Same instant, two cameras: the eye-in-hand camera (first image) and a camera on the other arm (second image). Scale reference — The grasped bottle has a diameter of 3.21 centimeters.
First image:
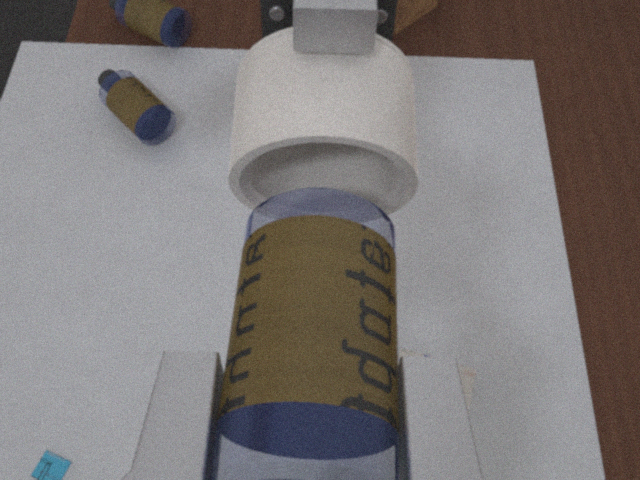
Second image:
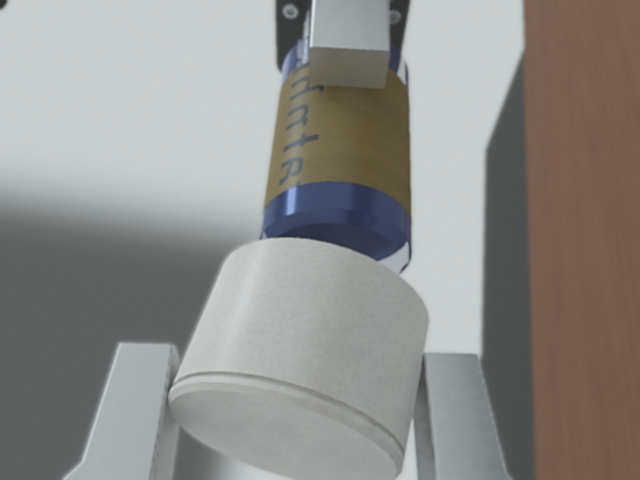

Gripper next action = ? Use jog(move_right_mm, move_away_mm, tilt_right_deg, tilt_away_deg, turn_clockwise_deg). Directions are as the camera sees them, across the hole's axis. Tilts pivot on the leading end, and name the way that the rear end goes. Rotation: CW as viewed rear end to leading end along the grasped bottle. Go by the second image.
jog(0.3, 0.3, 11, 1, 0)
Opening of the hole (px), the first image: (323, 187)
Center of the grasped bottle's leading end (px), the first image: (320, 228)
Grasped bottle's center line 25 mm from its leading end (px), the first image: (314, 332)
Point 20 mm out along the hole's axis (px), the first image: (321, 271)
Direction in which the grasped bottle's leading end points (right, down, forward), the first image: [0.06, -0.82, 0.56]
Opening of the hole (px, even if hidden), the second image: (323, 304)
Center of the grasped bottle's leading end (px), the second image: (334, 261)
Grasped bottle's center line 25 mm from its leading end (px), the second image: (339, 168)
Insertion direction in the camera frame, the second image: [-0.26, 0.78, -0.57]
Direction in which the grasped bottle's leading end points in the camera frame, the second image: [-0.07, 0.84, -0.54]
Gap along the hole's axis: 10 mm
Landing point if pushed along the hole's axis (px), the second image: (321, 303)
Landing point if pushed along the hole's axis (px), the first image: (321, 186)
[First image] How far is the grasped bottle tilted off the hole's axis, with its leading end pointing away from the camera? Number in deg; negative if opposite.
+11
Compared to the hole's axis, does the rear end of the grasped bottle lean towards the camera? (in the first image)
Yes
